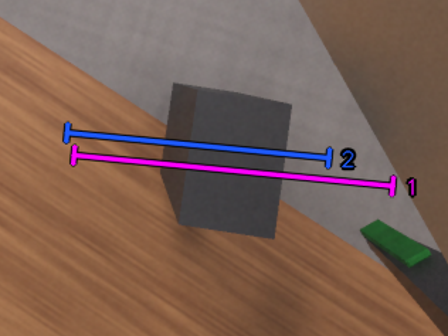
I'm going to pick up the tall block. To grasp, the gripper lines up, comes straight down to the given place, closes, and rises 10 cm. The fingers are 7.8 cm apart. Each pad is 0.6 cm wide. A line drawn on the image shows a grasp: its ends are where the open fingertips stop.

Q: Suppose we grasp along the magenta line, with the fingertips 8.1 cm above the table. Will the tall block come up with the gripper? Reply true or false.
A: true
